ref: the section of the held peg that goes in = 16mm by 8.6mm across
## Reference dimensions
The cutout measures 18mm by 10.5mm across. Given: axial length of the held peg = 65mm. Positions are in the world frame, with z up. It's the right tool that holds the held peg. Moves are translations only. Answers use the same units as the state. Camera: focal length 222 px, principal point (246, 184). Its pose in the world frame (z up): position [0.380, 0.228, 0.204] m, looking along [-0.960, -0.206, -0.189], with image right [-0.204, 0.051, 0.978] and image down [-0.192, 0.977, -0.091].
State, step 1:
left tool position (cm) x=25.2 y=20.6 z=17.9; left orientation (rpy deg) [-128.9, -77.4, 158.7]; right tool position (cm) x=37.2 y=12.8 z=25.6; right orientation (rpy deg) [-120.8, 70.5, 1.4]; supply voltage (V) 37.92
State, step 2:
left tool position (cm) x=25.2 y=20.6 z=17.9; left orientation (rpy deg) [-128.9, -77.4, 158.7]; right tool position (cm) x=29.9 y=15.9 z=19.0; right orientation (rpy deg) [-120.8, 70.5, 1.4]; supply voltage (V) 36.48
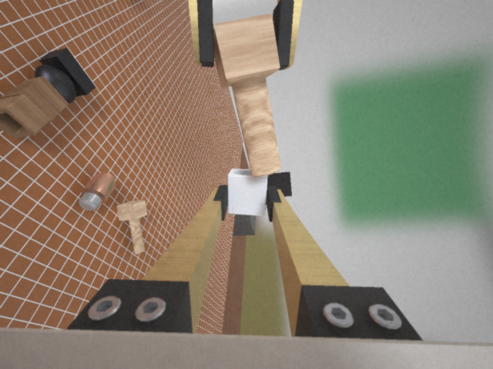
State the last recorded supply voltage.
36.48 V
